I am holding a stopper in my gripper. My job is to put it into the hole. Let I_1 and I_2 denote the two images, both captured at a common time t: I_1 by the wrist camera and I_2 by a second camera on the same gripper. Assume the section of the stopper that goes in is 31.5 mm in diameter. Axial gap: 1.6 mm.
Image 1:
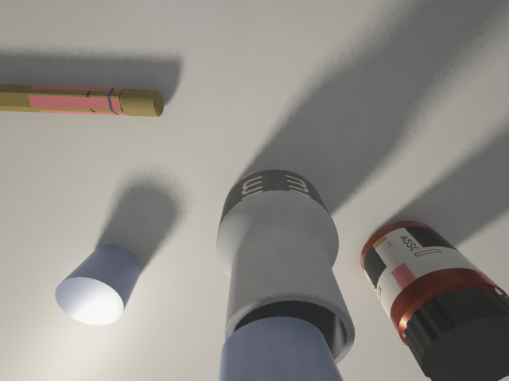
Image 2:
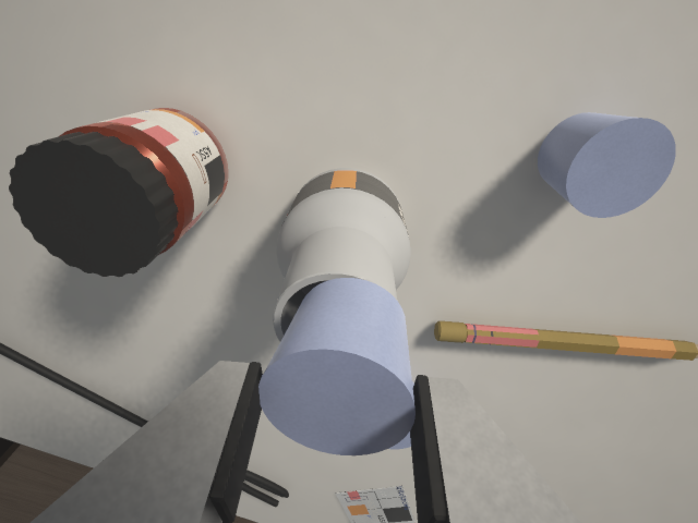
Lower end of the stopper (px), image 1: (273, 354)
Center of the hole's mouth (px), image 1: (289, 341)
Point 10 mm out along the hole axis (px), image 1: (293, 379)
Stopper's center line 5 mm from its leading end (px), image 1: (276, 372)
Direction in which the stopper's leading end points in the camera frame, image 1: [-0.09, -0.43, 0.90]
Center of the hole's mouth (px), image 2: (336, 327)
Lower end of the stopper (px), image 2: (351, 323)
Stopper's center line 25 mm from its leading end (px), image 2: (337, 395)
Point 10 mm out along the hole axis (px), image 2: (333, 351)
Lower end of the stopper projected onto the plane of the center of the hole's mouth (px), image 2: (351, 319)
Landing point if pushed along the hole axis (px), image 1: (273, 348)
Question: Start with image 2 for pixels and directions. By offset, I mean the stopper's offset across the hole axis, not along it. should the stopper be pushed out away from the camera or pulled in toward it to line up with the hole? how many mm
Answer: pushed out away from the camera, 3.2 mm
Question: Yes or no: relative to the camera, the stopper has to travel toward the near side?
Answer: No
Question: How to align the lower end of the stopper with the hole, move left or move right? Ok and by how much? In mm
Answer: Left, 4.2 mm
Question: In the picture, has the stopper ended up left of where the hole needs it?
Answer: No
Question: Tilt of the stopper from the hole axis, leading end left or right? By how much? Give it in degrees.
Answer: Right, 6°
